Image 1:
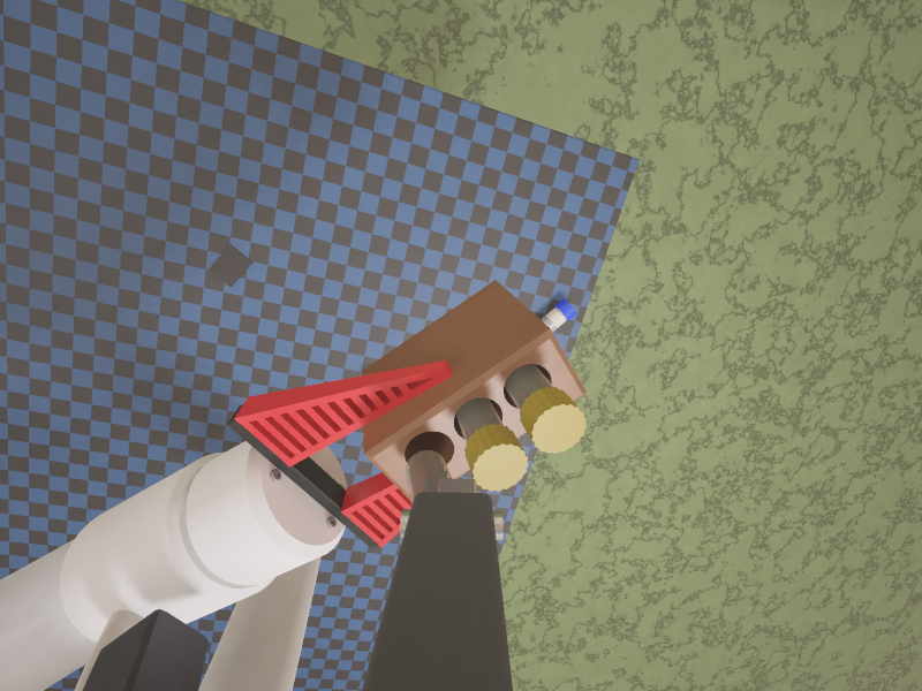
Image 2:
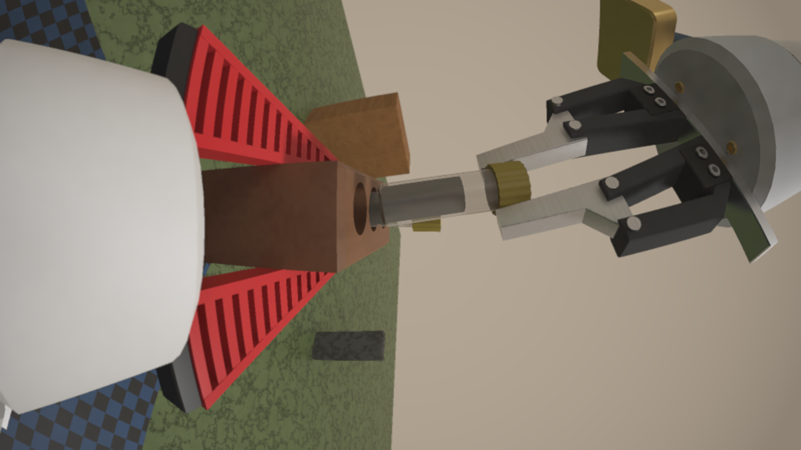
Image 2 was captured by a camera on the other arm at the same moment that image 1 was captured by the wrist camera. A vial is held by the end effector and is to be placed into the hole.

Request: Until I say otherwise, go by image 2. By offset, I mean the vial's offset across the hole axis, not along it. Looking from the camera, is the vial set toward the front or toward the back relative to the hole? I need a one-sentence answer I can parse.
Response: It is set toward the front.
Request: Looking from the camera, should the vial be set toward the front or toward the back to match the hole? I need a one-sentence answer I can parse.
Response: It should be set toward the back.
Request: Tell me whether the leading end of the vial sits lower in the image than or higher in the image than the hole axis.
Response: Higher
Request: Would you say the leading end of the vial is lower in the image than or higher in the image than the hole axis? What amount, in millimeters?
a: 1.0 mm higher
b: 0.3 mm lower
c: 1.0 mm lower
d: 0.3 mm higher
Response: a
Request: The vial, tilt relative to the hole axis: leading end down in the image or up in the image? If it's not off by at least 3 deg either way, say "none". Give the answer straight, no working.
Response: Down
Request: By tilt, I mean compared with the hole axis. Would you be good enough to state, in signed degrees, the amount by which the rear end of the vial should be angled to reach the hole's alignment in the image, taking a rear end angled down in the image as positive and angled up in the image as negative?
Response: +8.7°
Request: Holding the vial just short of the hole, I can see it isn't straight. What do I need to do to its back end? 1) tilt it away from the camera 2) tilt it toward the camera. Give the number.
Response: 2
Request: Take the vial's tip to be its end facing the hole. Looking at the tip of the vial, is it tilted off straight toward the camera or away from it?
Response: Toward
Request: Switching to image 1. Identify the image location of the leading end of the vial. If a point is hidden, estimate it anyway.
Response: (425, 467)
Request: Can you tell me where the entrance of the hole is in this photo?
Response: (429, 452)
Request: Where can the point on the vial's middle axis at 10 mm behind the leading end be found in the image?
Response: (430, 482)
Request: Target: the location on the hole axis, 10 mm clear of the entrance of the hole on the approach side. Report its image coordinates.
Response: (434, 470)
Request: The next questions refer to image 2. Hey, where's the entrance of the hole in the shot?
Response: (360, 208)
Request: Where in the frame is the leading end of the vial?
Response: (380, 205)
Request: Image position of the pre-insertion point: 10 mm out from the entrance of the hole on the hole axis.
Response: (390, 208)
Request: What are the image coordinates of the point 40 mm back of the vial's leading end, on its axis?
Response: (500, 188)
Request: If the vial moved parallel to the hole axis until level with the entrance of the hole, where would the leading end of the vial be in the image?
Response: (358, 205)
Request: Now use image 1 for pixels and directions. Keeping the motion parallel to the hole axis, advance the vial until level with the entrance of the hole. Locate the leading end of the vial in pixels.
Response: (422, 454)
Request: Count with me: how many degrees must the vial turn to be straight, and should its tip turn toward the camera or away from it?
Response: 10.7 degrees, toward the camera.
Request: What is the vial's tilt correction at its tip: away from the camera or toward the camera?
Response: The tip needs 10.7° toward the camera.
